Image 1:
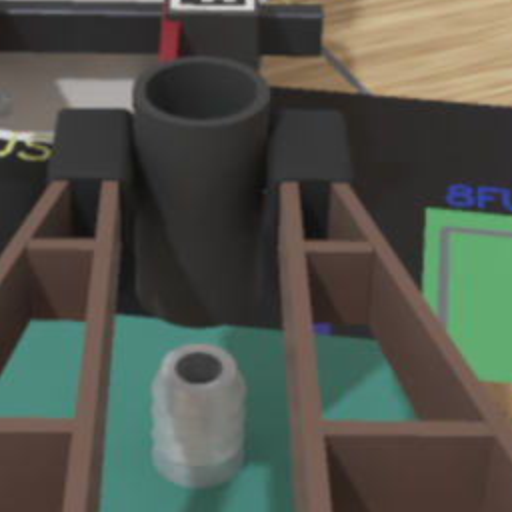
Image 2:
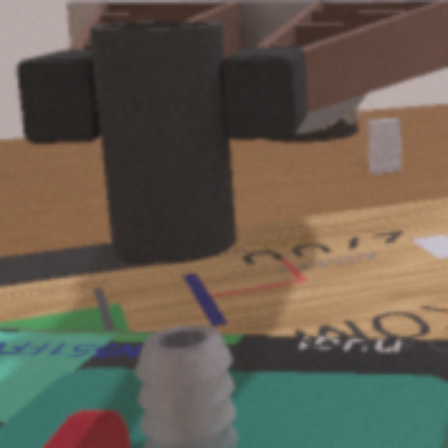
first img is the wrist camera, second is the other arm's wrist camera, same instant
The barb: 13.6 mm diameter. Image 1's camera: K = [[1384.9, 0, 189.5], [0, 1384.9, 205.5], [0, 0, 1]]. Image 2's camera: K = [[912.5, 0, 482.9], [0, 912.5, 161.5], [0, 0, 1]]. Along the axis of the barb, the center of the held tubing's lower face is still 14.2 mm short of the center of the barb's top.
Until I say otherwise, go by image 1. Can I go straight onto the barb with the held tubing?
Yes. It's lined up and straight, so slide it straight on.

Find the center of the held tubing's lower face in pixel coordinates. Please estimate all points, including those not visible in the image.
(198, 289)

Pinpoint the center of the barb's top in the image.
(198, 368)

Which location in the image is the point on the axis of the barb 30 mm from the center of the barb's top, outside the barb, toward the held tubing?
(200, 194)

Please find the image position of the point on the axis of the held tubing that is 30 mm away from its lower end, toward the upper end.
(201, 100)

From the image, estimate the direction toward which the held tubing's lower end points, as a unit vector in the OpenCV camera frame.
[-0.01, 0.82, 0.58]

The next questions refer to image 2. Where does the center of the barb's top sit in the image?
(182, 339)

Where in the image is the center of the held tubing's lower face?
(175, 246)

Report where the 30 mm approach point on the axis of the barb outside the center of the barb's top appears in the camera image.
(166, 138)

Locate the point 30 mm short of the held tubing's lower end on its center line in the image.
(158, 36)

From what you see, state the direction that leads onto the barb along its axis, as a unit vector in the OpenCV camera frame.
[0.01, 0.98, 0.21]

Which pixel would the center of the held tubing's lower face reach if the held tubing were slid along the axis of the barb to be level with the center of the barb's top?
(183, 339)

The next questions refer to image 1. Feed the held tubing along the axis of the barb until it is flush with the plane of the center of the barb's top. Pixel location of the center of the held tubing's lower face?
(198, 367)
